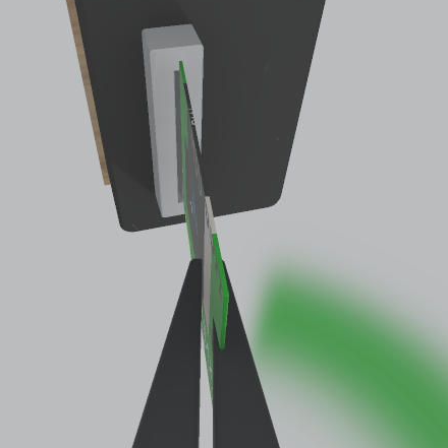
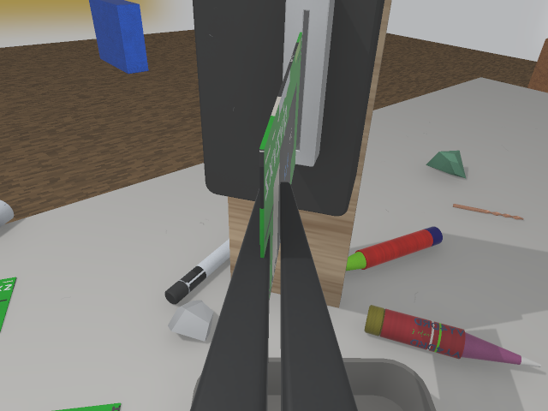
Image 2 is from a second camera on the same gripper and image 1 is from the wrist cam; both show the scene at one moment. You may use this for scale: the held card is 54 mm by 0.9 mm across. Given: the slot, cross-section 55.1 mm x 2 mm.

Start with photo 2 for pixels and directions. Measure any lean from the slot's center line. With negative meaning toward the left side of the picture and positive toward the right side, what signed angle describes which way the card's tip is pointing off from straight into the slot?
-8.2°
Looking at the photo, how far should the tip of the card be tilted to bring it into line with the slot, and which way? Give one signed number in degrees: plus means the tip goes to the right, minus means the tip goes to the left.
8.2°
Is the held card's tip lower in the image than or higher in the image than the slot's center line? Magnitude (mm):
5.5 mm lower
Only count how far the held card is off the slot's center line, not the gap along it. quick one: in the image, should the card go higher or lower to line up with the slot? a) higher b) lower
a
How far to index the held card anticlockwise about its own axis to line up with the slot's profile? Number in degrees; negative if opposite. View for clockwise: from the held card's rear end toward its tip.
0.0
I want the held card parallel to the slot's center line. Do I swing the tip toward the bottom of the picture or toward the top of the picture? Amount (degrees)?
4.8° down
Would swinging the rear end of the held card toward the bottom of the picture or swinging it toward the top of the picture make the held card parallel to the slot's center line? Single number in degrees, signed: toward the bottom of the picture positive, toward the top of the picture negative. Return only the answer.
-4.8
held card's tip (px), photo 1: x=182, y=142
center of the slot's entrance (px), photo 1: x=179, y=146
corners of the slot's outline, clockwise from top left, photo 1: x=174, y=72, x=181, y=72, x=183, y=202, x=178, y=202
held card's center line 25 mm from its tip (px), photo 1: x=190, y=190
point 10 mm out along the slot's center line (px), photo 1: x=186, y=165
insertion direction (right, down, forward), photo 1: [-0.27, -0.80, 0.54]
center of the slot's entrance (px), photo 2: x=301, y=87
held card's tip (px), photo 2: x=297, y=104
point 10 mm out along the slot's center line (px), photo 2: x=295, y=94
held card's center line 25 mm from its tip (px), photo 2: x=290, y=133
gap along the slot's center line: 5.1 mm
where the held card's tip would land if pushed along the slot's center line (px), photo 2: x=300, y=100
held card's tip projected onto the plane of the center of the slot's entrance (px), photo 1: x=179, y=133
